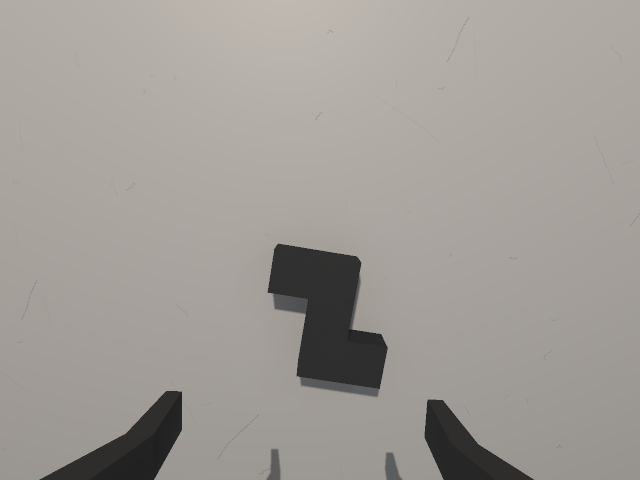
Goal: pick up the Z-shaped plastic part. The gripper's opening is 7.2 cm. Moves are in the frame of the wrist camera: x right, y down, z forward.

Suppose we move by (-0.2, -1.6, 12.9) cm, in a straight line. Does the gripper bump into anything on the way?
No

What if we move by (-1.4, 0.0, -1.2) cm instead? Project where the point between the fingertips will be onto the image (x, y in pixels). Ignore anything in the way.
(249, 436)

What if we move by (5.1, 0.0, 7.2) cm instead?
(415, 345)

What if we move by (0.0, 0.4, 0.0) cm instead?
(304, 426)

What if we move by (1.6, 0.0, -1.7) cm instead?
(365, 446)

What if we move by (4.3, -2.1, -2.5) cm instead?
(489, 374)

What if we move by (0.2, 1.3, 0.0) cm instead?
(312, 459)
